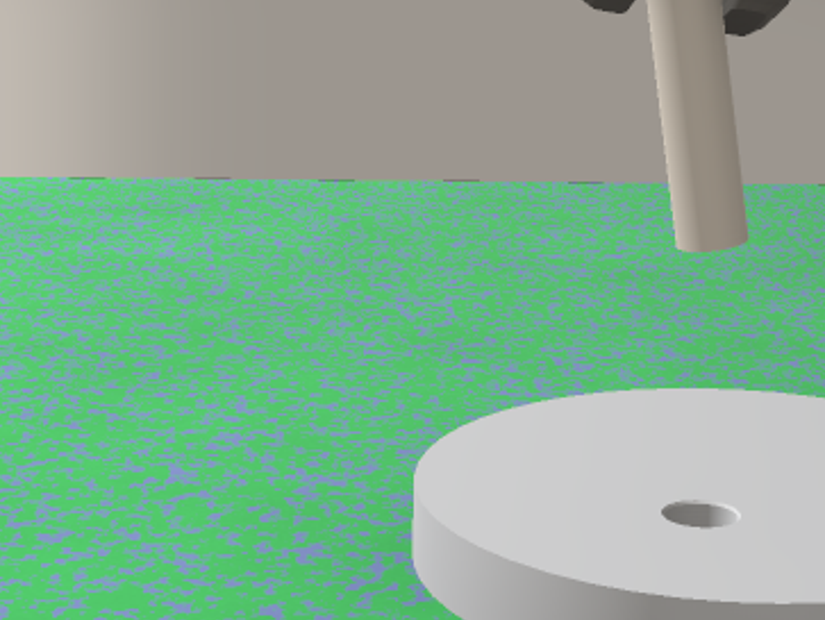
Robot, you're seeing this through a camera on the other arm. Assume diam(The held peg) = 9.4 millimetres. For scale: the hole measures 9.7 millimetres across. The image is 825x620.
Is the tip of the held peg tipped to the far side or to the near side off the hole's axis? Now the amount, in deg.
far side, 2 degrees
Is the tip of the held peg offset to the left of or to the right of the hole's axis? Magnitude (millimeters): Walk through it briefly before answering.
Tip at (712, 242), hole at (701, 513)
Gap along the axis ≈ 36.7 mm
Pushed straight in, it lands at (700, 515)
Its miss has a component of 0.7 px left
Scale that way ≈ 7.6 px/mm
Offset = 0.7 / 7.6 = 0.1 mm
So: left, 0.1 mm
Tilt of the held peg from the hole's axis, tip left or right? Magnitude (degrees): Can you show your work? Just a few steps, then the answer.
Tip at (712, 242)
30 mm back along its center line: (685, 13)
If it were straight, that would be at (722, 10)
The difference has a component of 37.0 px left
At about 7.89 px/mm, that's 37.0 / 7.89 = 4.7 mm
Its tail end leans asin(4.7 / 30) = 9° that way, so its tip points right
So: right, 9 degrees
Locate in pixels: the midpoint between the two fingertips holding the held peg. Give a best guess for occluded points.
(677, 11)
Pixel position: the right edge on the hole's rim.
(738, 515)
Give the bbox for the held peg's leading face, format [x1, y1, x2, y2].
[676, 232, 748, 252]
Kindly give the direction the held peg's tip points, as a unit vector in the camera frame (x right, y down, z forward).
[0.12, 0.98, 0.17]
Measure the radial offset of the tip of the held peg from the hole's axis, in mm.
0.7 mm
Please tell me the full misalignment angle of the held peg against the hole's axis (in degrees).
9 degrees
